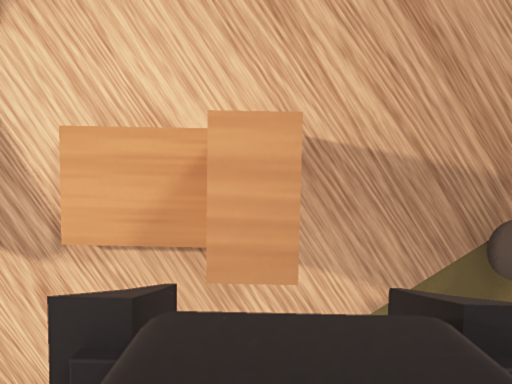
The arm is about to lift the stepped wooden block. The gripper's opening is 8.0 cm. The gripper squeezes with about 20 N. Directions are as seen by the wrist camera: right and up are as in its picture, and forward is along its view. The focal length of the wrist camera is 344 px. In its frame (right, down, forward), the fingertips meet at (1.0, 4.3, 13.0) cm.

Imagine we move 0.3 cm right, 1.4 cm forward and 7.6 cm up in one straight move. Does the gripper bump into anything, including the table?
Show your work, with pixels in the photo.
Path of the gripper's tip: (282, 306) to (286, 115)
Height above the table: 5.6 cm to 3.6 cm
Nothing is in the way.
Answer: No.
